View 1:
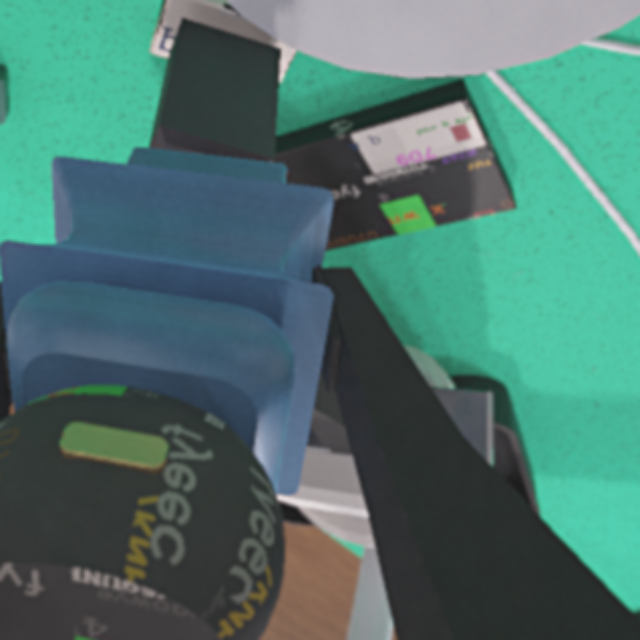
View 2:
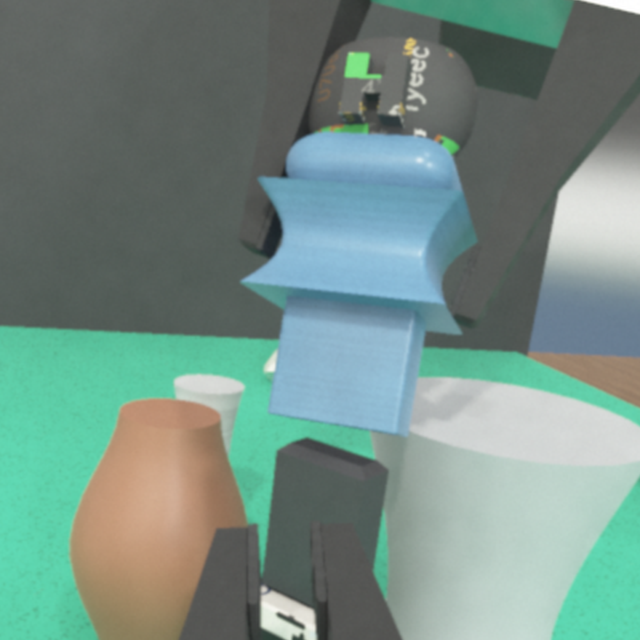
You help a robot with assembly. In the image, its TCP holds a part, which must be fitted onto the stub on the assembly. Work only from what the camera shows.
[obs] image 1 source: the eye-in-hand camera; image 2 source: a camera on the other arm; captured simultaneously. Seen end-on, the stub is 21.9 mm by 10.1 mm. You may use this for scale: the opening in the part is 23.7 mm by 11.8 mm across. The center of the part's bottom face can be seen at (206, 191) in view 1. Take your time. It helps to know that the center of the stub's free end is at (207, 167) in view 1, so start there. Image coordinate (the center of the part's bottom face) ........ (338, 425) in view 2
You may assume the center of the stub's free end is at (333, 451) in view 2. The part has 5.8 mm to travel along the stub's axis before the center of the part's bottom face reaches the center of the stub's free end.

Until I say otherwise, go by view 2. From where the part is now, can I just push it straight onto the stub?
Not yet. Swing the part's back end 18 deg toward the viewer, pivoting on its leading end. Turn it 17 deg clockwise, as seen from its back end. Then push it straight on.
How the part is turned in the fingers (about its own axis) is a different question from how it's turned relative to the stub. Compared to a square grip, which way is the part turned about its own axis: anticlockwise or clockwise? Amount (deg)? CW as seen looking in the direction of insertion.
4 deg clockwise
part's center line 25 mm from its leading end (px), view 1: (182, 278)
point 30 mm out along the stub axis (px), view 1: (186, 307)
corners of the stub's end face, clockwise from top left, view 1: (165, 142), (259, 170), (247, 190), (156, 163)
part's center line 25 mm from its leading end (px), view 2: (357, 307)
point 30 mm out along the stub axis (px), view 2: (351, 310)
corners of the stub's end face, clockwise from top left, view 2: (290, 442), (306, 436), (377, 460), (362, 466)
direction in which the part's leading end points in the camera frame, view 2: [-0.17, 0.99, -0.03]
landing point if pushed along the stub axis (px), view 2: (334, 451)
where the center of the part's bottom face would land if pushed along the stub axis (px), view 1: (209, 167)
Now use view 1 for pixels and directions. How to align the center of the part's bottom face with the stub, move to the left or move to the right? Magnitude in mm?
0.4 mm left
